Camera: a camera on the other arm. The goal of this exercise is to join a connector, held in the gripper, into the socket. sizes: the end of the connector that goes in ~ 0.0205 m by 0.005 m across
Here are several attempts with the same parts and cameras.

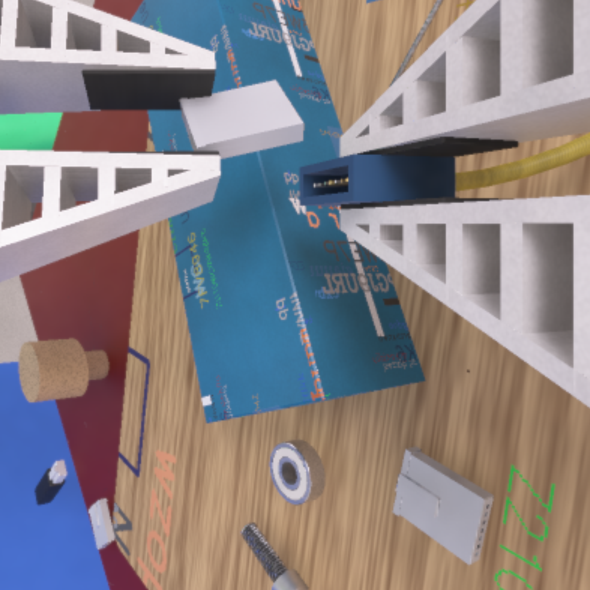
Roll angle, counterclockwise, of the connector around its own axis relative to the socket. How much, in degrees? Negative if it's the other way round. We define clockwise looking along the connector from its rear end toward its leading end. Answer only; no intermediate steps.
-42.6
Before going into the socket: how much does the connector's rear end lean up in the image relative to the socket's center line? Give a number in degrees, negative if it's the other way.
-14.2
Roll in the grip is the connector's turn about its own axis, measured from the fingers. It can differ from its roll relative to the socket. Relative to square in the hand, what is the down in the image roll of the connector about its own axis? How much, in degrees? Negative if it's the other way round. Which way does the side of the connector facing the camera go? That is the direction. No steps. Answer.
-29.4
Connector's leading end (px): x=289, y=109
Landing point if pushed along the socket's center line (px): x=302, y=109

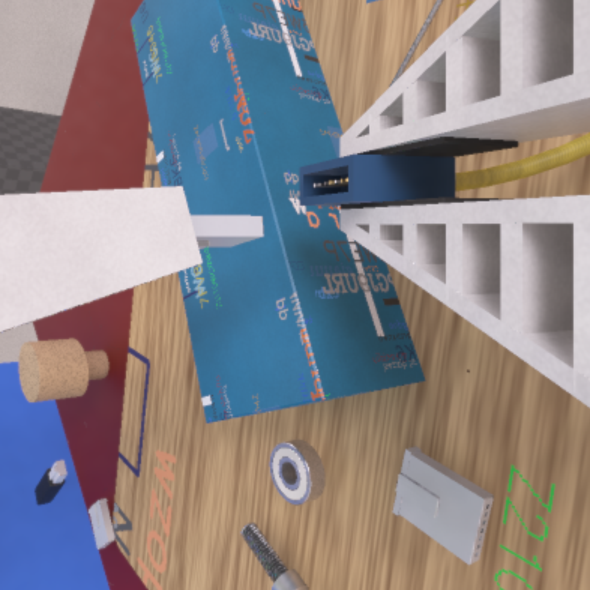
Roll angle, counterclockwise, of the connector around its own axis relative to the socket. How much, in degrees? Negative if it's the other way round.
9.1
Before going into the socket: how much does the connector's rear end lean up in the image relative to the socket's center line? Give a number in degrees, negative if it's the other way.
0.3
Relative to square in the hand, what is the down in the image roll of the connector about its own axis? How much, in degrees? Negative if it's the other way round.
0.0
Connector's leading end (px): x=246, y=232
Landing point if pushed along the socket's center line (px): x=287, y=232

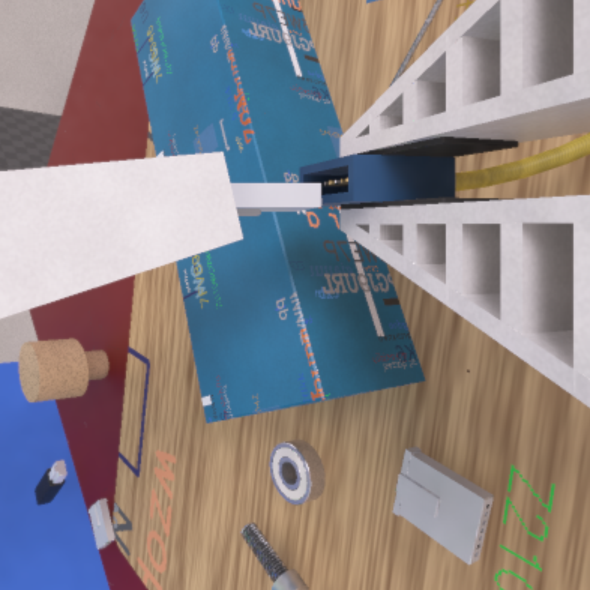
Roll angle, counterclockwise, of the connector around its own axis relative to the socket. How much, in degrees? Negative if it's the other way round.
0.9
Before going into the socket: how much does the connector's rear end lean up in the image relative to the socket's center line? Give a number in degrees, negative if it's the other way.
-0.9
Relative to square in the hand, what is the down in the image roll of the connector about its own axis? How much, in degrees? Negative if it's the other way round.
0.8
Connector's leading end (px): x=309, y=198
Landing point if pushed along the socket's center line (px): x=323, y=198

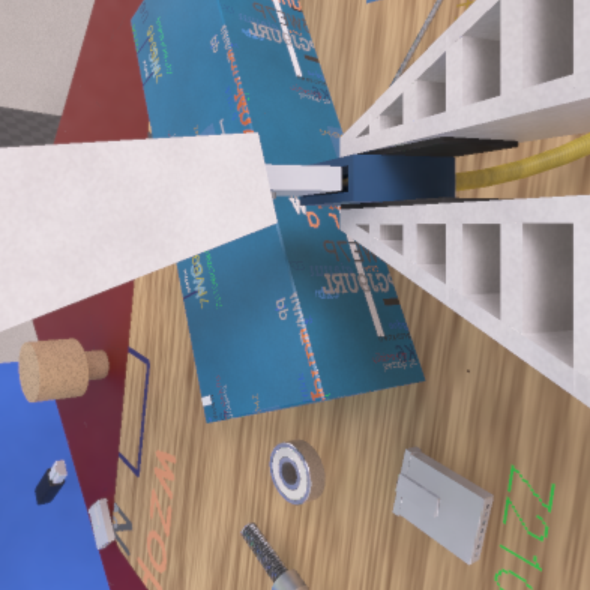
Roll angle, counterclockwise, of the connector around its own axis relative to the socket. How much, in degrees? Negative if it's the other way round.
0.0
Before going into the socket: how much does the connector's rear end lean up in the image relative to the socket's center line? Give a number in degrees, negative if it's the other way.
0.0
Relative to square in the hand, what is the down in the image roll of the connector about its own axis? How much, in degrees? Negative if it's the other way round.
0.0
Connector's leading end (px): x=319, y=182
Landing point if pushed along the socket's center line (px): x=323, y=182

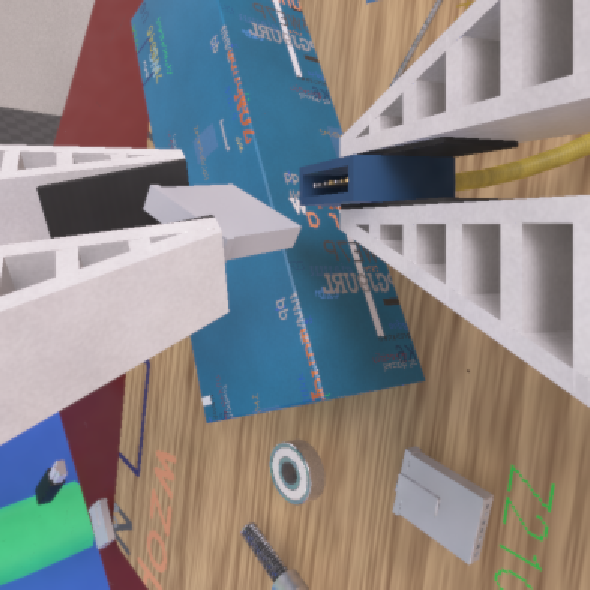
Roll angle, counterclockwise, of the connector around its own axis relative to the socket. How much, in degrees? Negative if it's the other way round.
-30.2
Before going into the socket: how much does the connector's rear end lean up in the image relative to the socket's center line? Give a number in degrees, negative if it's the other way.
-3.0
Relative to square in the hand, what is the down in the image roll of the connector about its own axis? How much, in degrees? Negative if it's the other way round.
-3.7
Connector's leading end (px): x=262, y=214
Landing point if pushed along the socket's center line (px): x=322, y=214
